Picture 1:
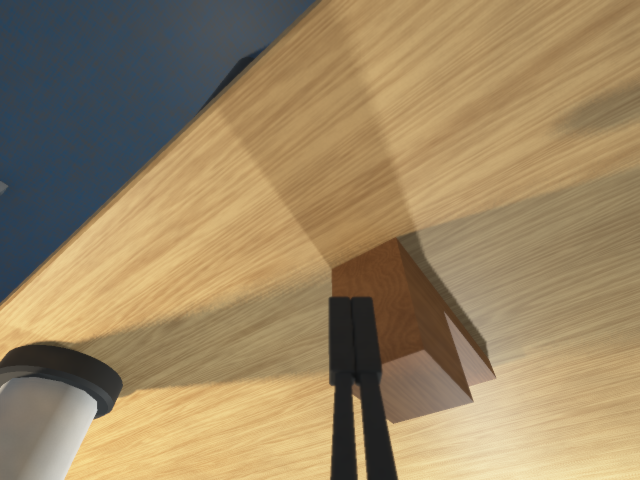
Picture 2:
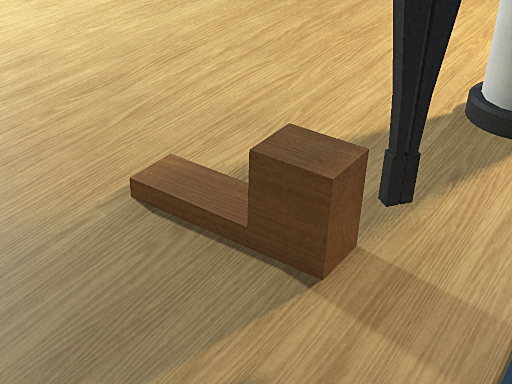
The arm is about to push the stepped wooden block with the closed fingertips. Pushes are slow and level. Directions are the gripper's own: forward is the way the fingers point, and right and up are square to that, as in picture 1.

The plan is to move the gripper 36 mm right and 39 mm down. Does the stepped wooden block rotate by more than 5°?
Yes
